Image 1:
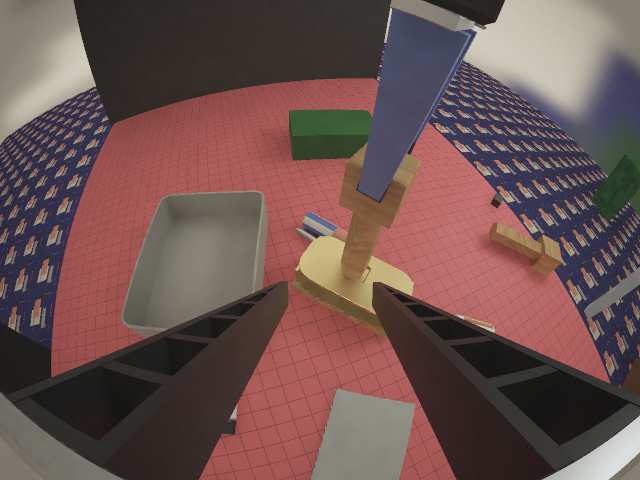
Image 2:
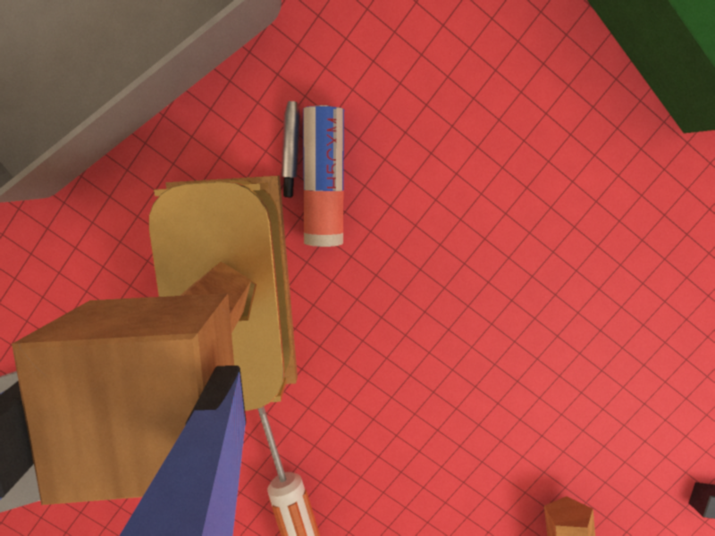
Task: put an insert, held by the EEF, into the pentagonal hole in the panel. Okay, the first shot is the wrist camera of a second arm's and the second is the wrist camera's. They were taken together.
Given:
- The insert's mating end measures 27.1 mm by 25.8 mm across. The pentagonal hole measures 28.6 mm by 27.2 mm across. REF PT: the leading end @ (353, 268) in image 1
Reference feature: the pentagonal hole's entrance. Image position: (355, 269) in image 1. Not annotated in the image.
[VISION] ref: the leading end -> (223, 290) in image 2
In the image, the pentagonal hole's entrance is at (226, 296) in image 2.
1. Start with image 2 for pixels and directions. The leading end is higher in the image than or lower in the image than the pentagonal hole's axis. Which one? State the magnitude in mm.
Higher, 3.1 mm
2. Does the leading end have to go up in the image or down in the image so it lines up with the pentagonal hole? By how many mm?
Down, 3.1 mm
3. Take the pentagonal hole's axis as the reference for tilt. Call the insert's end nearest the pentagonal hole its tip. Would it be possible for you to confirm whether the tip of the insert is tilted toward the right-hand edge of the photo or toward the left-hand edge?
It is tilted toward the left-hand edge.
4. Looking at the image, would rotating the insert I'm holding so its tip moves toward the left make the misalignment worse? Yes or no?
Yes
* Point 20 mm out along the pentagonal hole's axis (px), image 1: (359, 258)
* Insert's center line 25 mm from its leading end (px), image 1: (358, 253)
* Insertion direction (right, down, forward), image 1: [-0.08, 0.56, 0.82]
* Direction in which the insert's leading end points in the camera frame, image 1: [-0.11, 0.61, 0.79]
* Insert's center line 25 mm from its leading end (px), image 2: (212, 304)
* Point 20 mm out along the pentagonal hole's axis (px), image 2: (214, 307)
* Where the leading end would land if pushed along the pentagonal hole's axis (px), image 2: (224, 289)
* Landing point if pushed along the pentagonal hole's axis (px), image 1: (352, 268)
